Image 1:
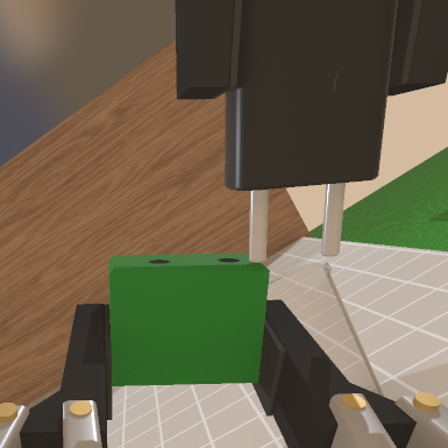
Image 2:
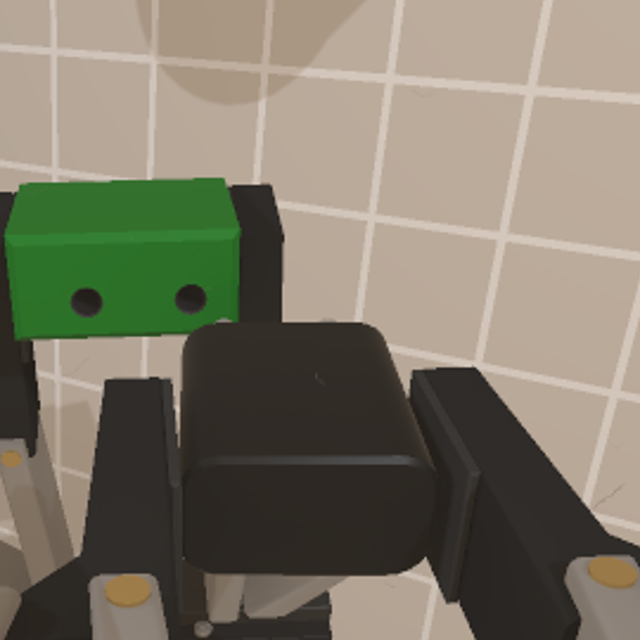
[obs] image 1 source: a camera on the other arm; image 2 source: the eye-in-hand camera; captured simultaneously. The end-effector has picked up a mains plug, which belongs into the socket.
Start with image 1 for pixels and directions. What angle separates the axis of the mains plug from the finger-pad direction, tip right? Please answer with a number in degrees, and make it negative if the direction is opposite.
3.7

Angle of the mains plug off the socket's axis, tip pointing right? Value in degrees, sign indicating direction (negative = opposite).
3.6

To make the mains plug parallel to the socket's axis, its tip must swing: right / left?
Left

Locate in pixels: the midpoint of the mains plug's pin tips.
[293, 258]

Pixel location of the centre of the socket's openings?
[194, 260]

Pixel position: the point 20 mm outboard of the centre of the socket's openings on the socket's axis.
[197, 183]

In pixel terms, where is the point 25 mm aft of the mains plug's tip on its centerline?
[299, 156]

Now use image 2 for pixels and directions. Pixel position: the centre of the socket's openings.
[138, 301]

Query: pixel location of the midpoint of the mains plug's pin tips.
[275, 328]

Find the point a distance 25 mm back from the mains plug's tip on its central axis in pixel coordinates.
[285, 391]

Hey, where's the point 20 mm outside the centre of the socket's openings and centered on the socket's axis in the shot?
[140, 348]

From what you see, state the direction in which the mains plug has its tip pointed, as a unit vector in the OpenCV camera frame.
[0.03, -0.54, 0.84]

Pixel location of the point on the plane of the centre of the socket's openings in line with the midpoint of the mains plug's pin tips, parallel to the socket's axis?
[274, 325]

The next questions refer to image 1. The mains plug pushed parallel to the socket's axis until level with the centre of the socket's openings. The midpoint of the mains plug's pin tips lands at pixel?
[293, 263]

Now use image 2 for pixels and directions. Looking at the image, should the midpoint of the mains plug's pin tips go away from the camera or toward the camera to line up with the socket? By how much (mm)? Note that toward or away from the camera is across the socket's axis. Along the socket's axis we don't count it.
10.0 mm toward

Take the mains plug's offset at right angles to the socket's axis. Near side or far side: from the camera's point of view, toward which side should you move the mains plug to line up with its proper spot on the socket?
Near side

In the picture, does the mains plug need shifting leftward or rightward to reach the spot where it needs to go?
It needs shifting leftward.

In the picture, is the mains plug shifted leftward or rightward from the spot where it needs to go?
It's shifted rightward.
